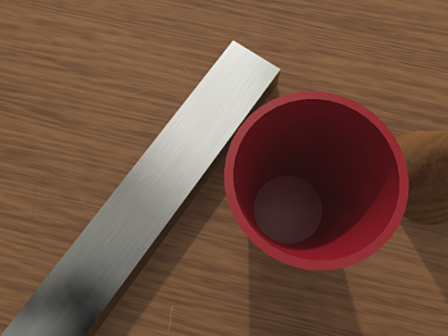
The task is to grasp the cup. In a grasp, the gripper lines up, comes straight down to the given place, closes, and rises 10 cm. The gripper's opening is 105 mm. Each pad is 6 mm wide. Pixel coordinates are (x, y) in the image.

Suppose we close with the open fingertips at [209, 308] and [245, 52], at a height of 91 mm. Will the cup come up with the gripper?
No
